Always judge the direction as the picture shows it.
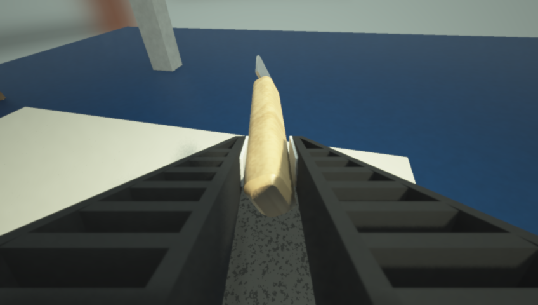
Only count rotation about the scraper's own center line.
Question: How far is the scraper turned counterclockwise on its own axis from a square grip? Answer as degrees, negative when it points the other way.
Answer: 28
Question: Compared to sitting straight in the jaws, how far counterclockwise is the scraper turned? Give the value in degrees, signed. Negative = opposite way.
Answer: 28
